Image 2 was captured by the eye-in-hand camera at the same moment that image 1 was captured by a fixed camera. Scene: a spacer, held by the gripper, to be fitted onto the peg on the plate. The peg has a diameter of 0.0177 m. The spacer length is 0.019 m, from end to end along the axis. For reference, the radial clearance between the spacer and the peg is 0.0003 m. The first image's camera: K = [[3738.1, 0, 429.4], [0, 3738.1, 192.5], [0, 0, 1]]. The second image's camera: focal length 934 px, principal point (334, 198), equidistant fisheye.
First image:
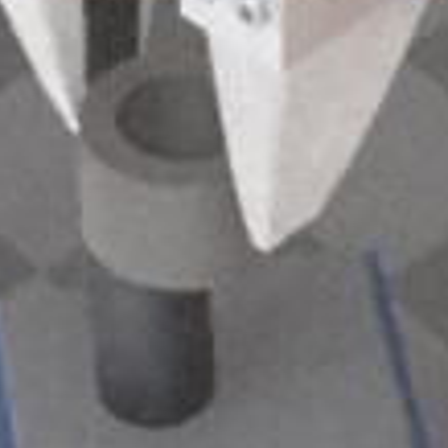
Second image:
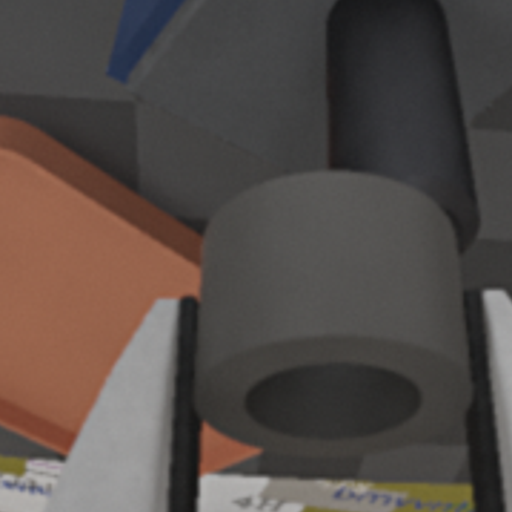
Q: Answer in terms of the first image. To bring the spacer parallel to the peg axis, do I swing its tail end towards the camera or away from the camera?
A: Towards
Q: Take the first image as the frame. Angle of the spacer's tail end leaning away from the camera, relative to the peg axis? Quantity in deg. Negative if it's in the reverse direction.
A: 4
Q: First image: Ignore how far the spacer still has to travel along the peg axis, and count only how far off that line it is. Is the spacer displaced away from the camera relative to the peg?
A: No
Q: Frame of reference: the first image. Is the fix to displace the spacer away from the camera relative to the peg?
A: Yes
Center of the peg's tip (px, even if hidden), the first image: (139, 196)
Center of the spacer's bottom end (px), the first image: (183, 220)
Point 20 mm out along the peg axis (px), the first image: (130, 96)
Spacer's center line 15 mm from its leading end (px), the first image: (182, 140)
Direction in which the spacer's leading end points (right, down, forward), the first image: [-0.04, 0.74, 0.67]
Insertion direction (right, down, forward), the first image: [0.01, 0.70, 0.72]
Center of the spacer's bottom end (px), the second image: (329, 250)
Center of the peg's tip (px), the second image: (405, 241)
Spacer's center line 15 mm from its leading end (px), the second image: (332, 368)
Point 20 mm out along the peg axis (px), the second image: (418, 392)
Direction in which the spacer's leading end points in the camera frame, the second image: [-0.03, -0.79, 0.61]
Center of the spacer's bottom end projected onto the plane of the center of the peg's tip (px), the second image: (329, 241)
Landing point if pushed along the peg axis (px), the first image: (183, 227)
